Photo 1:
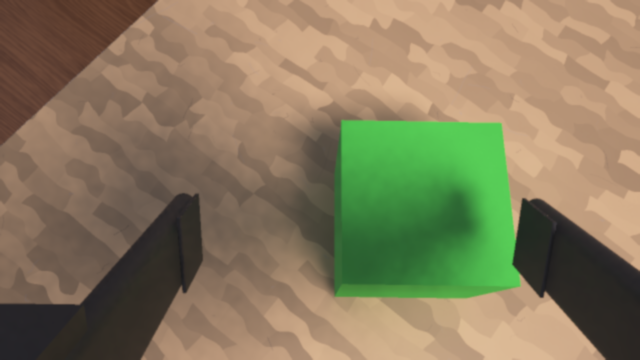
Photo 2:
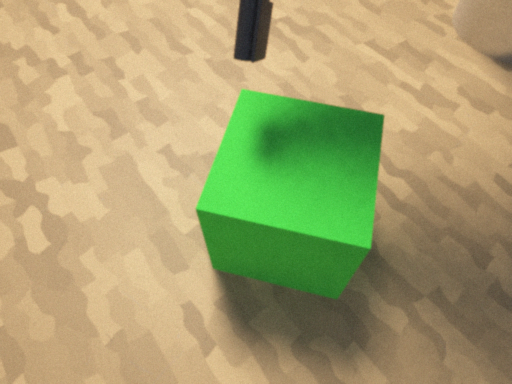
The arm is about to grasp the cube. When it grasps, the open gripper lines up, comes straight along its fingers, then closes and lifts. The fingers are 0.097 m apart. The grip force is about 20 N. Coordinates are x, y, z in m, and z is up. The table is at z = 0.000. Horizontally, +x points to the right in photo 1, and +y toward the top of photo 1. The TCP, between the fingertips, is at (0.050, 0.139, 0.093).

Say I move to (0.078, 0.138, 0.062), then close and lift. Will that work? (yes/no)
yes

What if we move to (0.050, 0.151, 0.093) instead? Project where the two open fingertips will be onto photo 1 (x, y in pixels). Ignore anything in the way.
(204, 191) and (511, 195)

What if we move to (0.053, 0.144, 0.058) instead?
(232, 233) and (486, 236)

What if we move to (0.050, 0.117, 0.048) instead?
(223, 309) and (475, 312)

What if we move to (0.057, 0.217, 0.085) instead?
(241, 26) and (499, 30)
